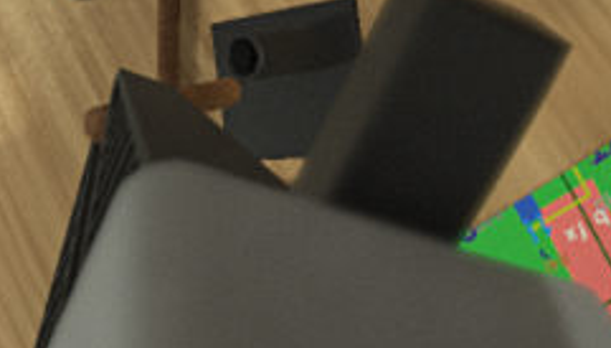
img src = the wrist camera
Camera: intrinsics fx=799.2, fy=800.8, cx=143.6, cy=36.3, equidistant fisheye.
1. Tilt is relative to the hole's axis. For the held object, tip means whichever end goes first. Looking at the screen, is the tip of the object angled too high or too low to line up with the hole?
Too high
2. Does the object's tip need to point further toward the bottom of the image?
Yes
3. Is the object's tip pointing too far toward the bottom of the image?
No
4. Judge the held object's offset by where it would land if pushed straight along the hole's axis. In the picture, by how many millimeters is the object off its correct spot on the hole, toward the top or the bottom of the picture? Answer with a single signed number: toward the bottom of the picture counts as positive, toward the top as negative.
+7.5 mm
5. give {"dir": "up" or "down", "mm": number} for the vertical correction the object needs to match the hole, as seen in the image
{"dir": "up", "mm": 7.5}
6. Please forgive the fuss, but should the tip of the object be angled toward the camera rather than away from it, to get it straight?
Yes
